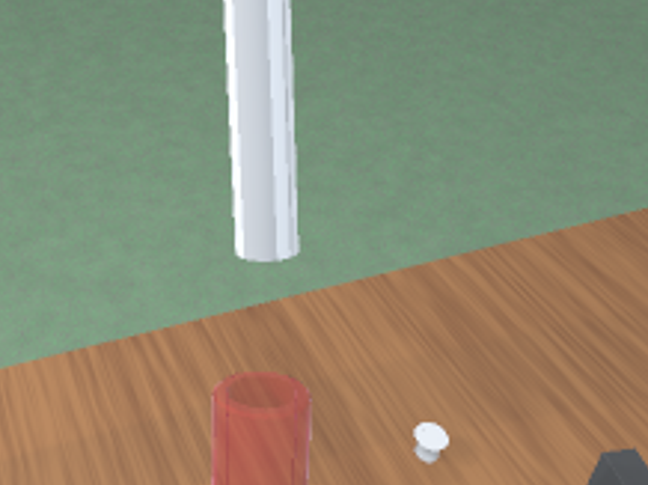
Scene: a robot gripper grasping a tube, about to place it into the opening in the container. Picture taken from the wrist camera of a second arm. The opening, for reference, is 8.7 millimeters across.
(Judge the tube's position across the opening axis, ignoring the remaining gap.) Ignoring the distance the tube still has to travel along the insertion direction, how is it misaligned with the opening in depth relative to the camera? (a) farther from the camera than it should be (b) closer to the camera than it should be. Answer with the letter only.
b
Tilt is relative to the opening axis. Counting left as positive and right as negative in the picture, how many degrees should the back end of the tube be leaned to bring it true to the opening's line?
-3.7°
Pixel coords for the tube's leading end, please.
[267, 251]
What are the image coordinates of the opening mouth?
[262, 391]
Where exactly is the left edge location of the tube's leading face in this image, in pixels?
[235, 252]
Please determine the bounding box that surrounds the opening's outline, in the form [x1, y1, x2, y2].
[227, 375, 297, 408]
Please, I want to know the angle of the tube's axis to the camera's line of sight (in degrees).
72.6 degrees
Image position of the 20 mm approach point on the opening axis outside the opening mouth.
[266, 237]
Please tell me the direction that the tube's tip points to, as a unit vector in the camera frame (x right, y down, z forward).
[0.06, 0.98, 0.19]
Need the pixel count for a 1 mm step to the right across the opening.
8.0
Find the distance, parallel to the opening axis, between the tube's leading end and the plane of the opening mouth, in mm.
19 mm
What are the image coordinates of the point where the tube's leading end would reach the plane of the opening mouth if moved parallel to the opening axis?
[262, 407]
